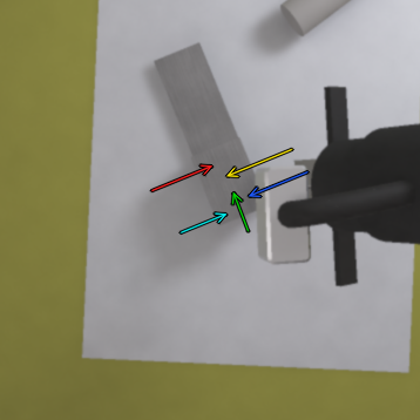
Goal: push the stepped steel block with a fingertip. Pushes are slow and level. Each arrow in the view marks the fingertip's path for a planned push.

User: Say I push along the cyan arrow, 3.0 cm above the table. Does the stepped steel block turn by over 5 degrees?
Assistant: Yes.
